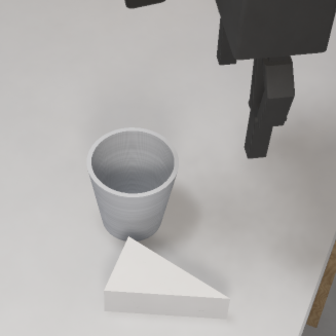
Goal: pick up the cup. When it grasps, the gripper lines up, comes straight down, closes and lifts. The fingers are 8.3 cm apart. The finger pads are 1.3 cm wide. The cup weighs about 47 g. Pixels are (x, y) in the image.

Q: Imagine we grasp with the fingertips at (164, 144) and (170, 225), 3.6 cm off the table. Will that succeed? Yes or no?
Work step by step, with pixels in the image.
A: Way in: clear.
The fingers overlap it by 3.5 cm from their tips.
They meet a corner or a slope.
That's too steep for friction to hold.
Answer: No
